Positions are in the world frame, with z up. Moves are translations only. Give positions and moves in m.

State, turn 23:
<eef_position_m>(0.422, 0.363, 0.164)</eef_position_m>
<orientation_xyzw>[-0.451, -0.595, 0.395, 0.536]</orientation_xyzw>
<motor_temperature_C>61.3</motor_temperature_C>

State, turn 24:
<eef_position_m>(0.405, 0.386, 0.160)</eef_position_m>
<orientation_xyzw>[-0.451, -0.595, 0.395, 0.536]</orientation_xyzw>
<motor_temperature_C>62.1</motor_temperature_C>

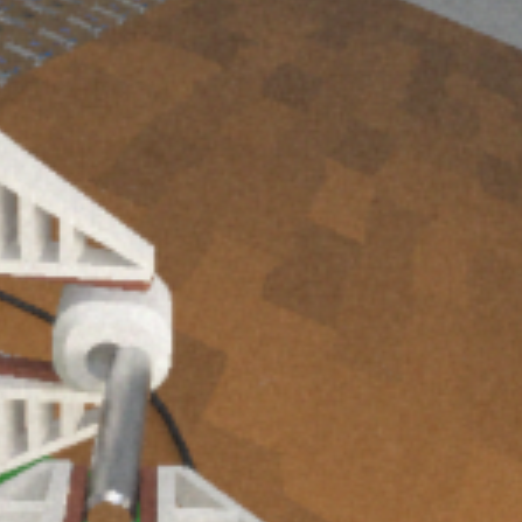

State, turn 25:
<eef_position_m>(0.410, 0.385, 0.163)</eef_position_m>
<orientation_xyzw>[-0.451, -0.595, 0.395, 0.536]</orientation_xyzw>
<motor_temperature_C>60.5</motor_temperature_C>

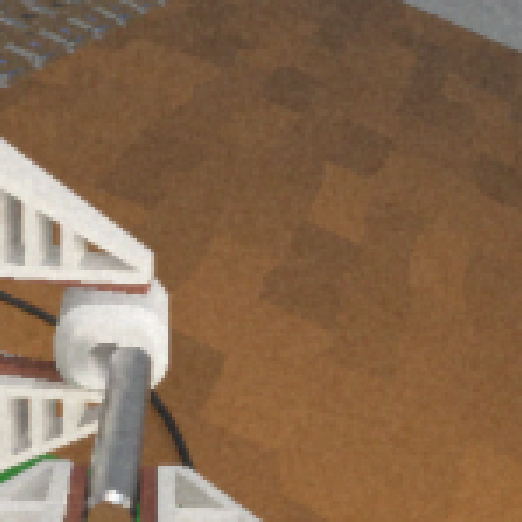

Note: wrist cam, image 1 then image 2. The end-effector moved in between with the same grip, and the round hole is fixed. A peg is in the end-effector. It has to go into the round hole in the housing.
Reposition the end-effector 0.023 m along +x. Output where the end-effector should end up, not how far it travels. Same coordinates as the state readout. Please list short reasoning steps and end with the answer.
Now at (0.410, 0.385, 0.163)
Move by (0.023, 0.000, 0.000)
x: 0.410 + 0.023 = 0.433
y: 0.385 + 0.000 = 0.385
z: 0.163 + 0.000 = 0.163
Final answer: (0.433, 0.385, 0.163)

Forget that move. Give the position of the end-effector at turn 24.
(0.405, 0.386, 0.160)
